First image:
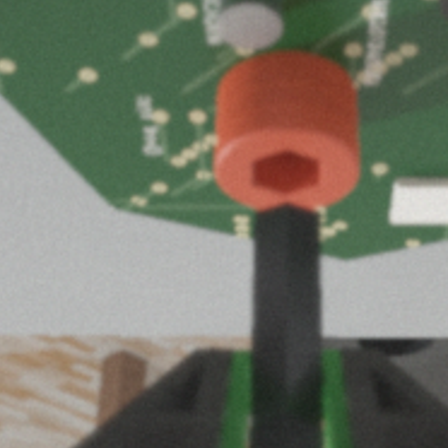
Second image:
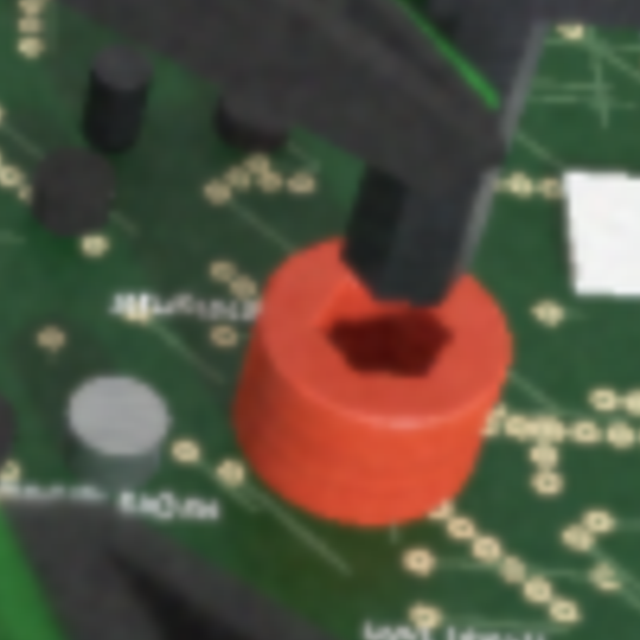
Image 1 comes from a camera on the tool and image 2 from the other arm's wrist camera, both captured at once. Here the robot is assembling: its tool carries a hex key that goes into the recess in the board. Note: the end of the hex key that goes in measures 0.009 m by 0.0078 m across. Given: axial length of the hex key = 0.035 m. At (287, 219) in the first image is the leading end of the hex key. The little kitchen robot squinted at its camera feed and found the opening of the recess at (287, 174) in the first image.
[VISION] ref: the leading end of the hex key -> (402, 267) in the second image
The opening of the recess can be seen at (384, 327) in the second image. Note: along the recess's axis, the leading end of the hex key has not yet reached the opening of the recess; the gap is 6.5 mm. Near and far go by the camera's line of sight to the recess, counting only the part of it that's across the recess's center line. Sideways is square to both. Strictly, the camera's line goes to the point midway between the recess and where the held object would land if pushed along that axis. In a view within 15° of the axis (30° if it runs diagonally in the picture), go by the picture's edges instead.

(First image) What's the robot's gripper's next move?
It's lined up and straight, so slide it straight in.
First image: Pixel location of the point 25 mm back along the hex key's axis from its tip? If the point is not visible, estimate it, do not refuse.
(286, 417)
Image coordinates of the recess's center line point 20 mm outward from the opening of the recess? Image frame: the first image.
(286, 321)
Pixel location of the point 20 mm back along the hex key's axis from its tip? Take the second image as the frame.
(463, 69)
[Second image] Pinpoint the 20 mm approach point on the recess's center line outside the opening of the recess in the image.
(443, 137)
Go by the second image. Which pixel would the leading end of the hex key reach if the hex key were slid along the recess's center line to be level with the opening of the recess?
(383, 326)
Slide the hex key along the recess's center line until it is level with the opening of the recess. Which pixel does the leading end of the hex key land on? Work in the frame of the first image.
(287, 174)
